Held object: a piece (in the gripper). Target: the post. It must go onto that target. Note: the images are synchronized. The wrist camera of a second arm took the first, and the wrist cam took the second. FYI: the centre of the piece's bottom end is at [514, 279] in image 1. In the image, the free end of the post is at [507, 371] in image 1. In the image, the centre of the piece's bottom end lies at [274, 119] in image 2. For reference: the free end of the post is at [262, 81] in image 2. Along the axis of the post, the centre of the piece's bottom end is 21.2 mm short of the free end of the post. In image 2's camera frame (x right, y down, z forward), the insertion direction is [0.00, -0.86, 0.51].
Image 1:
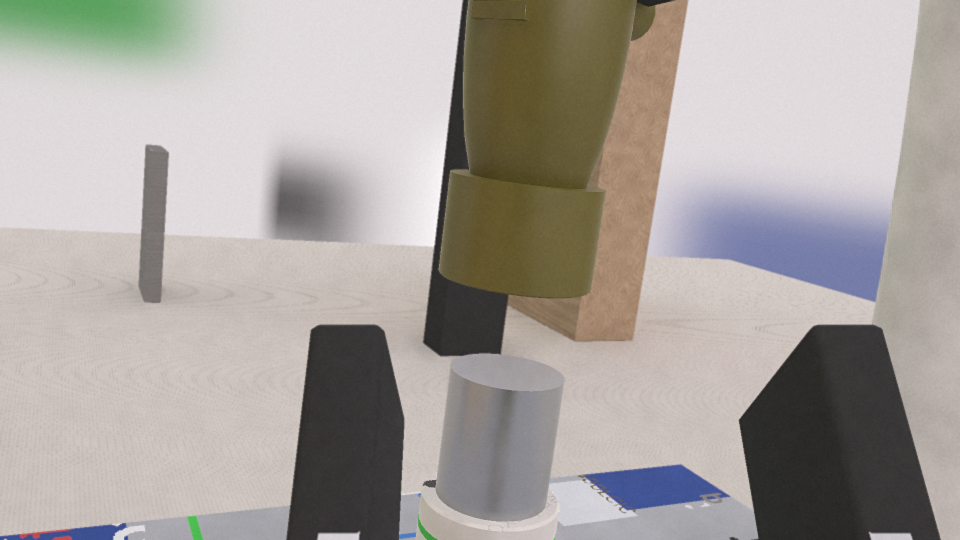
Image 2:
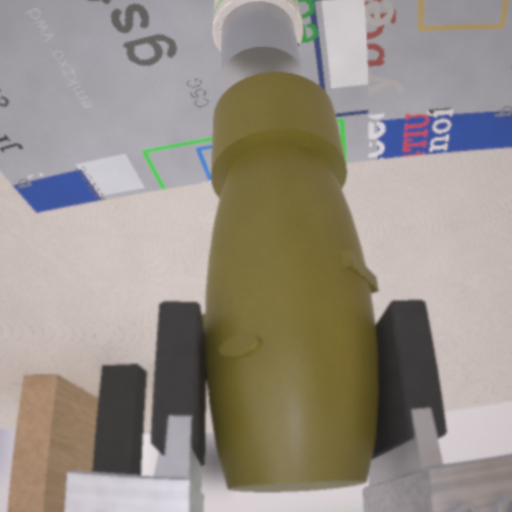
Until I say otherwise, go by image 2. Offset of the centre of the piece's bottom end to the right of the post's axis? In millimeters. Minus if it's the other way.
2

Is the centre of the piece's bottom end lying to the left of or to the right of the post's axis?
Right

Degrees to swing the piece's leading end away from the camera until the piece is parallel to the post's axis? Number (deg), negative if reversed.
0

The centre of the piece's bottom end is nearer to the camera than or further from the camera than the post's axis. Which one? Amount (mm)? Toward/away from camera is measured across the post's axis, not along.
3 mm nearer

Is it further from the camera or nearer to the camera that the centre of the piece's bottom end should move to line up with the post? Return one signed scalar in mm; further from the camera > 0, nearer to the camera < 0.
3
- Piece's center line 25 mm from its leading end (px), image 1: [530, 161]
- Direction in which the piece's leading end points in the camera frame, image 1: [-0.12, 0.98, 0.18]
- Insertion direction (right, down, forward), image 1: [-0.12, 0.98, 0.18]
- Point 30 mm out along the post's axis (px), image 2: [267, 150]
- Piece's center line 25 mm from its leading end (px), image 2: [280, 191]
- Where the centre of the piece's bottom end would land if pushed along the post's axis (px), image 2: [269, 73]
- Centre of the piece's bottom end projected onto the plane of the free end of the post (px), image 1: [501, 374]
